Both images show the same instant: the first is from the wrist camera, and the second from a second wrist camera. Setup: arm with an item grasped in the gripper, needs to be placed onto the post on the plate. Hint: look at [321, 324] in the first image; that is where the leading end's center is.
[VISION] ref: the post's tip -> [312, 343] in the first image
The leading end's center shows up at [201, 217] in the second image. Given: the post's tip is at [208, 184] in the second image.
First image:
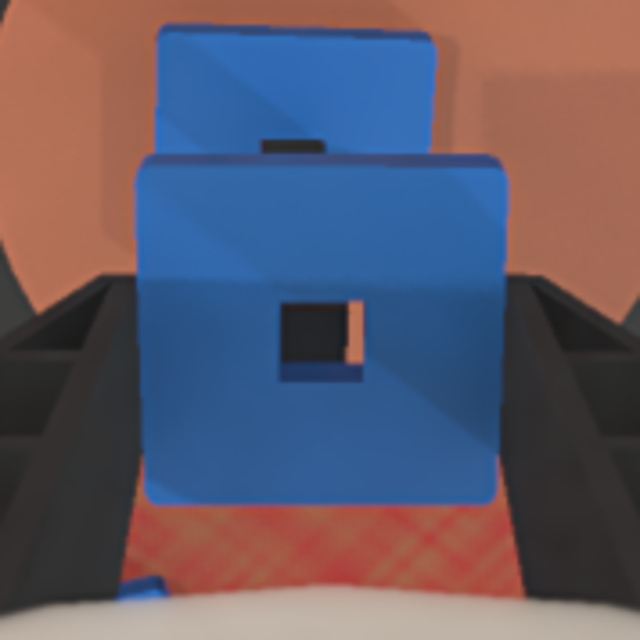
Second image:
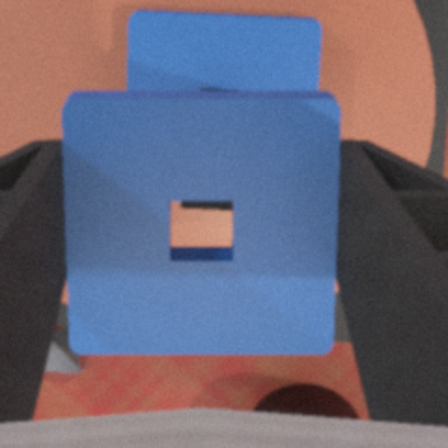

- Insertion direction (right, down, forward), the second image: [0.05, -0.20, 0.98]
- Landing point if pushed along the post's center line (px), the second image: [202, 210]
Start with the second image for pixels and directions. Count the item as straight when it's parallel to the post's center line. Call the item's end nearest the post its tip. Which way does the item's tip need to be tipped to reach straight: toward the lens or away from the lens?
Away from the lens, by 3°.
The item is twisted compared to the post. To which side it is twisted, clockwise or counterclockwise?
Counterclockwise
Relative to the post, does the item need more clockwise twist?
Yes.
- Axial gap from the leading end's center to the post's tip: 3.5 mm
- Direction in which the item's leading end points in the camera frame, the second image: [0.00, -0.27, 0.96]
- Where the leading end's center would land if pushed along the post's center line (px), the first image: [319, 310]
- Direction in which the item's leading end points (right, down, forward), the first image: [-0.01, -0.35, 0.94]
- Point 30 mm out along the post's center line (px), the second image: [195, 255]
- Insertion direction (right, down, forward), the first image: [-0.06, -0.41, 0.91]
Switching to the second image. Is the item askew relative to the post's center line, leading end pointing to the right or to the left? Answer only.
Left
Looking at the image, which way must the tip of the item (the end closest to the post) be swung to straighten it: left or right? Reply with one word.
right
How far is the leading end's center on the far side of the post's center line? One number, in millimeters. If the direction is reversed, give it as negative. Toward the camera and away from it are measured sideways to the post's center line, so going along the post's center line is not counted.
3.6
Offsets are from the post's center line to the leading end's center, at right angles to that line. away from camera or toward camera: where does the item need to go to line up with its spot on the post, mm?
toward camera, 3.6 mm
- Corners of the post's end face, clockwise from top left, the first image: [277, 310], [349, 311], [346, 376], [275, 375]
